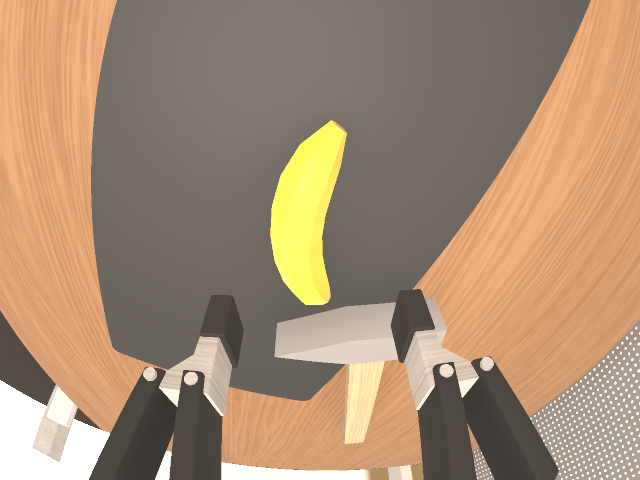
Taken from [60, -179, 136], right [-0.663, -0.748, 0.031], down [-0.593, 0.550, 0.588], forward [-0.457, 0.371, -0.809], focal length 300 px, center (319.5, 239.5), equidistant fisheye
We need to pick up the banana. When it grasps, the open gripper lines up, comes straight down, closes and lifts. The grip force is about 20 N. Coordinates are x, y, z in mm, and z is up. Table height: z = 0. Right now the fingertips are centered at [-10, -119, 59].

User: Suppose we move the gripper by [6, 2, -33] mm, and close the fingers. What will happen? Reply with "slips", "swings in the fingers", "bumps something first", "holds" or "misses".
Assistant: misses

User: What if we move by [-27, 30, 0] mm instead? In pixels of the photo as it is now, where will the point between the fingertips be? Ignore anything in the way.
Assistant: [308, 364]

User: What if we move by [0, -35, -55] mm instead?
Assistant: [365, 195]
